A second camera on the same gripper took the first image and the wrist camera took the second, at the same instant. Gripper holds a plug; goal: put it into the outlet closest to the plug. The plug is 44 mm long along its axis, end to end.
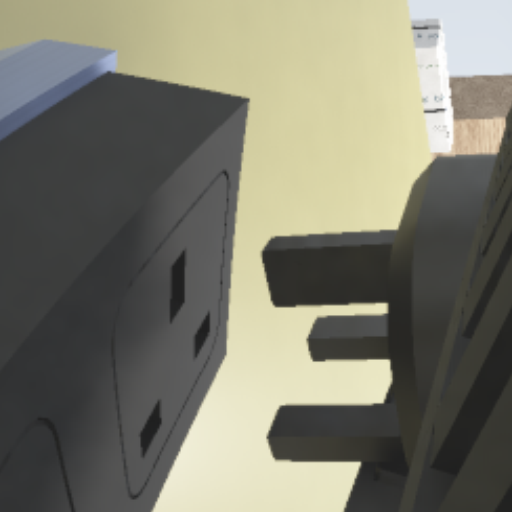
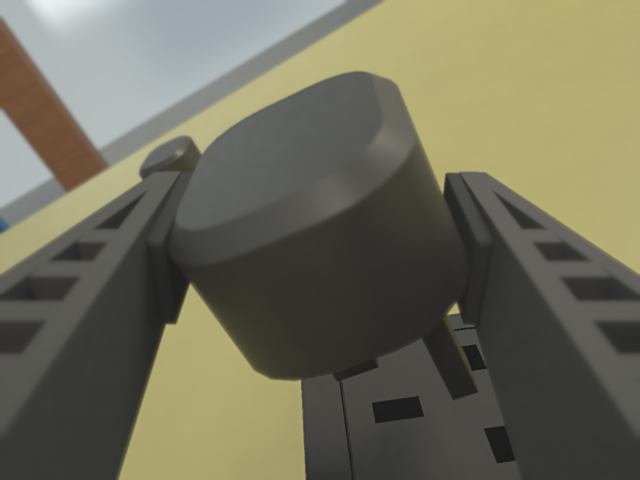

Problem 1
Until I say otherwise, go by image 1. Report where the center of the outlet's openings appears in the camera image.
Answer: (177, 329)
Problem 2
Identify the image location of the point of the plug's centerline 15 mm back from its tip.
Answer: (392, 319)
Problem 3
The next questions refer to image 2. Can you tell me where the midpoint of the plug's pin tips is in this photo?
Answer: (397, 354)
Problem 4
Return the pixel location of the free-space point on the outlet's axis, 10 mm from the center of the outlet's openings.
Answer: (434, 365)
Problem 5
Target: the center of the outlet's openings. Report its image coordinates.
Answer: (436, 403)
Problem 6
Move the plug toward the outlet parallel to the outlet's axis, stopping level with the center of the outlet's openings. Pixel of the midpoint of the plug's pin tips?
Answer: (402, 415)
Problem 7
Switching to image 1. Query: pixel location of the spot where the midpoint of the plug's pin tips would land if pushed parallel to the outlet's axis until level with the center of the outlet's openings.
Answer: (173, 296)
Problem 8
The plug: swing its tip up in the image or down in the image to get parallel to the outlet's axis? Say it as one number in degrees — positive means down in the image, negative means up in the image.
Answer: -14.4
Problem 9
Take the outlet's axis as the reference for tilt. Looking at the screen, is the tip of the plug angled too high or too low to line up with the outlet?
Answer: Too low
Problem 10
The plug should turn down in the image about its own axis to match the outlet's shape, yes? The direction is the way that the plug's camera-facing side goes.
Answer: Yes
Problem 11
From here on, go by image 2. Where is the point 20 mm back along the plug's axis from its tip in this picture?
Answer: (350, 269)
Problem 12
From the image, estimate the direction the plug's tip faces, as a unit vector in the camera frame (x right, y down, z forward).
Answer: [0.43, 0.77, 0.47]
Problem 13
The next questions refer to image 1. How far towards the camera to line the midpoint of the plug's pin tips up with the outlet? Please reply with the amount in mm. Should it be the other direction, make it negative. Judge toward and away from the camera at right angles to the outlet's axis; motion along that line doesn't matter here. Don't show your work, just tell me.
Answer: -6
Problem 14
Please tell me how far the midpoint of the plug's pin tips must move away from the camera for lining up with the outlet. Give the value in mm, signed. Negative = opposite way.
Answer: 6
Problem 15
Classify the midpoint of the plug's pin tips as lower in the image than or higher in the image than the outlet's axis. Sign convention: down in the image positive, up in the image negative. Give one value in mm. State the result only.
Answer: -4
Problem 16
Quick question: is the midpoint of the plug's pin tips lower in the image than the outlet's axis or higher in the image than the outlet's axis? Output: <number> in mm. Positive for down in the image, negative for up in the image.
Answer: -4
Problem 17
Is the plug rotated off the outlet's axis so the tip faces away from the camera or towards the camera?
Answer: Away
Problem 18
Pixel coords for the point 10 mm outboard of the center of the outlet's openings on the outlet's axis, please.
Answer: (243, 345)
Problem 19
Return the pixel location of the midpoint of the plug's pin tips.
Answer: (280, 323)
